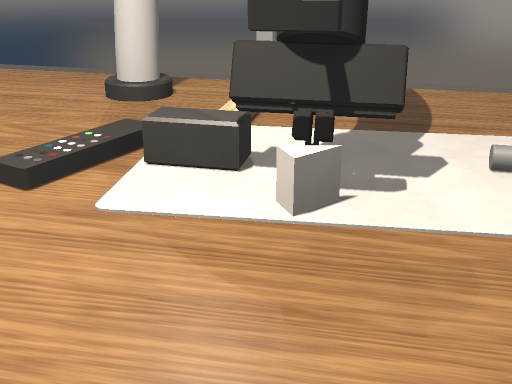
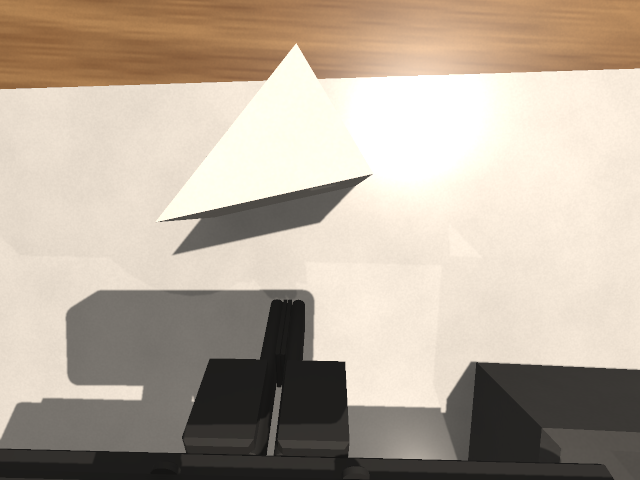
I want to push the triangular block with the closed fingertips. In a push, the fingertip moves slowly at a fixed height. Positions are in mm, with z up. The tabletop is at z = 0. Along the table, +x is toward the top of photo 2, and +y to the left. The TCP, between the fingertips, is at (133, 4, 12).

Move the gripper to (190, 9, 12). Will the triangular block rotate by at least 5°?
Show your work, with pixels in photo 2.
The push goes from (288, 315) to (273, 131).
In photo 2, it goes mostly up.
The center of mass is at (284, 160). Projected to the push's height, it's at (288, 165).
The push's line passes left of the center of mass.
Pushing up, left of the center of mass, turns it clockwise.
Answer: Yes.

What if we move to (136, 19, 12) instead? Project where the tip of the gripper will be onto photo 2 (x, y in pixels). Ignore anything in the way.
(240, 307)

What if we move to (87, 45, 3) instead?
(175, 438)

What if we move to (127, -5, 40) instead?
(315, 373)

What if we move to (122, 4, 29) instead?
(283, 372)

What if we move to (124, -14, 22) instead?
(348, 358)
